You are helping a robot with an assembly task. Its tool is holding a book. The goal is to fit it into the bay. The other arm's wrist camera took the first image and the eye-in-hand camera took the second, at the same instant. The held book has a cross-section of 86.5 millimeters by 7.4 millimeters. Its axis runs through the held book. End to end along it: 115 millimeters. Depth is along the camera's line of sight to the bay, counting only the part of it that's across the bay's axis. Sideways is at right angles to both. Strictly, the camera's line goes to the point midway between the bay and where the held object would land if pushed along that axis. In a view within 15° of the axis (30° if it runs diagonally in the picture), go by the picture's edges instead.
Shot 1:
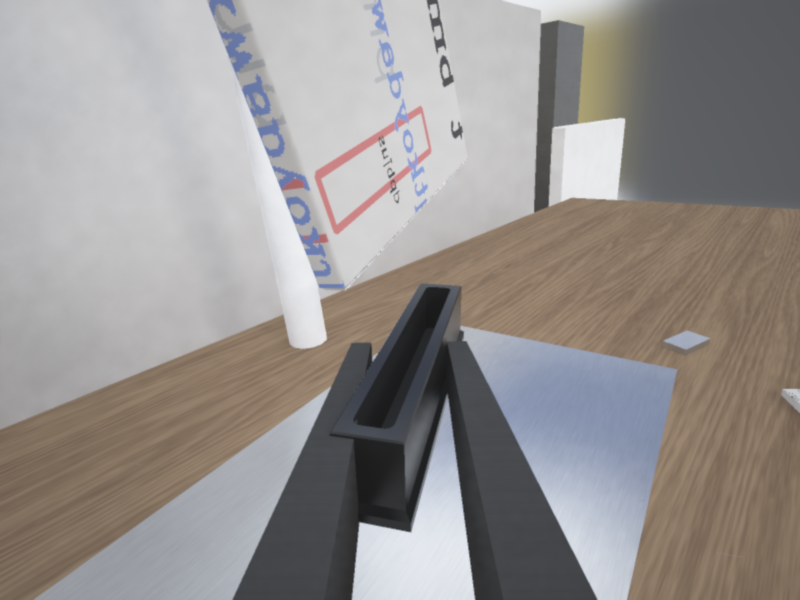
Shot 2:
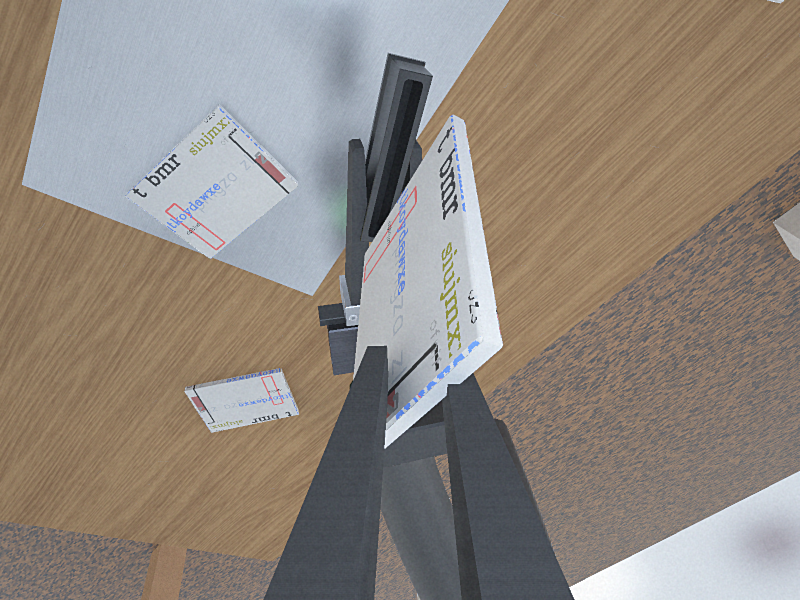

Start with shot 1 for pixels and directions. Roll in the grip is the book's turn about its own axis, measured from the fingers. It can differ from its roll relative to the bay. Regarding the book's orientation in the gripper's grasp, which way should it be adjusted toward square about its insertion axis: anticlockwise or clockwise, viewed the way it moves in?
Anticlockwise

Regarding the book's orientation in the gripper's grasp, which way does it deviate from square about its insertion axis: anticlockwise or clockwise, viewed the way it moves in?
Clockwise

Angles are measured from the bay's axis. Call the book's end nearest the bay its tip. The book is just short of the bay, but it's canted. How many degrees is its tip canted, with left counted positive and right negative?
-12.8°

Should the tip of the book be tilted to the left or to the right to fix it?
The tip should be tilted to the left.

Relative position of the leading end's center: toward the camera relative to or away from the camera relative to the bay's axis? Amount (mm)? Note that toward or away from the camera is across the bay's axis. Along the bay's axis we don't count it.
Away, 3 mm

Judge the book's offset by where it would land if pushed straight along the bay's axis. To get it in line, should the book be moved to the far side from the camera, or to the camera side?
To the camera side, 3 mm.

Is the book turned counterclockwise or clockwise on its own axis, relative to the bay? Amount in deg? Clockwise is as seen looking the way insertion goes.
Clockwise, 11.7°

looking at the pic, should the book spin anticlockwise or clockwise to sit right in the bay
anticlockwise

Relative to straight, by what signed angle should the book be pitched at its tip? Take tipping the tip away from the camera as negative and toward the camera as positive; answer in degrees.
+8.0°

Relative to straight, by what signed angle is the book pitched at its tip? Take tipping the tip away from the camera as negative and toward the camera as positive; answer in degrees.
-8.0°
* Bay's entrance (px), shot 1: (414, 337)
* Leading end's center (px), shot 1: (411, 211)
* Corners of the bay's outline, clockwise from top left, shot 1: (426, 286), (451, 288), (392, 430), (350, 423)
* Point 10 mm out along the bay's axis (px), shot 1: (414, 307)
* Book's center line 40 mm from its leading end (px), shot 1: (372, 56)
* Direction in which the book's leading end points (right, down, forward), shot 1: [0.25, 0.84, 0.49]
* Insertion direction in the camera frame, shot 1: [0.02, 0.92, 0.38]
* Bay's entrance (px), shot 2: (392, 167)
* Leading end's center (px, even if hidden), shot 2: (408, 195)
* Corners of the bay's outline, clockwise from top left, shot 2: (405, 78), (424, 82), (383, 238), (367, 236)
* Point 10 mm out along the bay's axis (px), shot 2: (396, 175)
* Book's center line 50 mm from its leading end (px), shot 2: (408, 270)
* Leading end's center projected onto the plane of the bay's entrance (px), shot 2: (391, 162)
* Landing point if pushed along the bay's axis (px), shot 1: (412, 333)

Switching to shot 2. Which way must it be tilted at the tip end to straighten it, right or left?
left

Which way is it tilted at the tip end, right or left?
right

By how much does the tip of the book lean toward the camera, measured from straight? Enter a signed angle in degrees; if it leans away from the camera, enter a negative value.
1.6°
